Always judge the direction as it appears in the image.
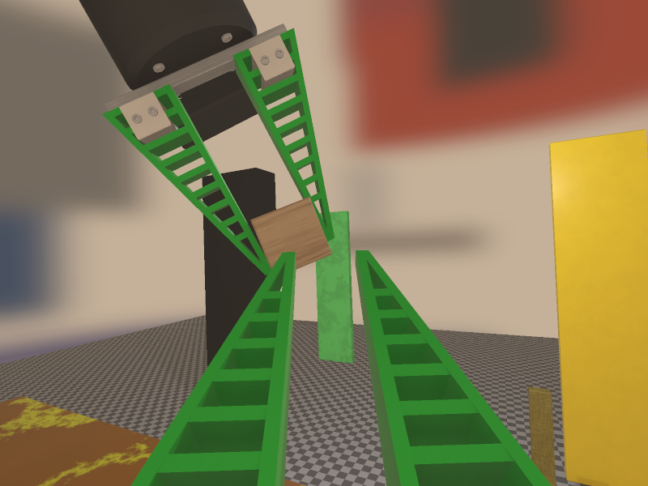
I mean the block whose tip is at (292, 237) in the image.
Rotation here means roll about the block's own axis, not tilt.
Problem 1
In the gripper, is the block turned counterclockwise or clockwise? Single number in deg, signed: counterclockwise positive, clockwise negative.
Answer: -5.9
